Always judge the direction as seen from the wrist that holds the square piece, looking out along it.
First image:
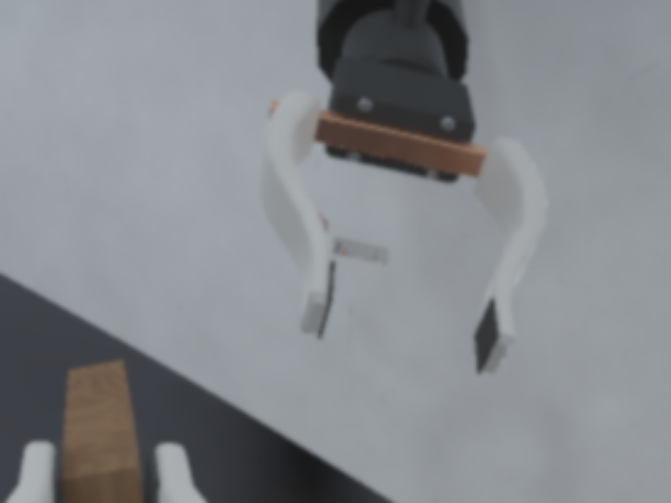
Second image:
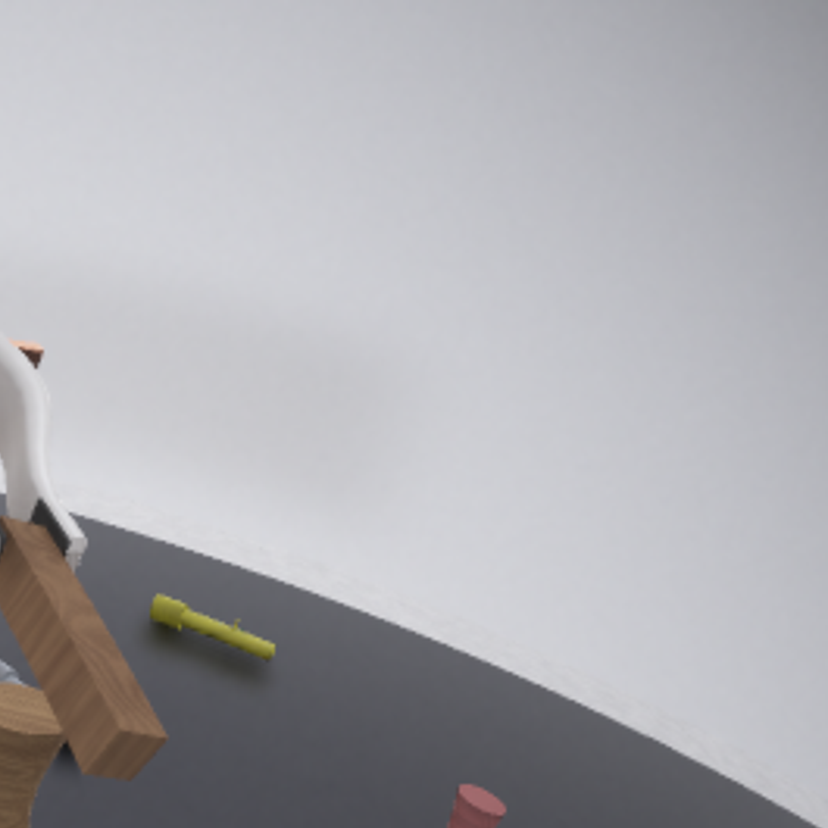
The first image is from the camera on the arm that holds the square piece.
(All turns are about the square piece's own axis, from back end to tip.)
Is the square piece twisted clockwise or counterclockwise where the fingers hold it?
counterclockwise
